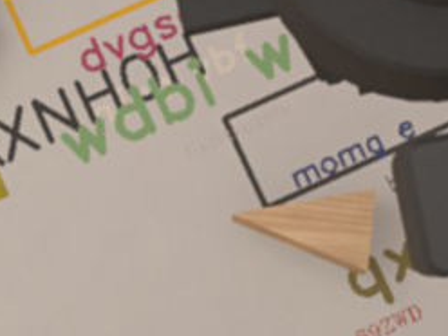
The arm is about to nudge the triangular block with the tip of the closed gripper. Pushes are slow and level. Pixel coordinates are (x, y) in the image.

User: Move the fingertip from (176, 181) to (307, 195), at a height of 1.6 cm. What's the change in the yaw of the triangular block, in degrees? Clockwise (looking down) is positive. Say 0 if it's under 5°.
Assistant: 0
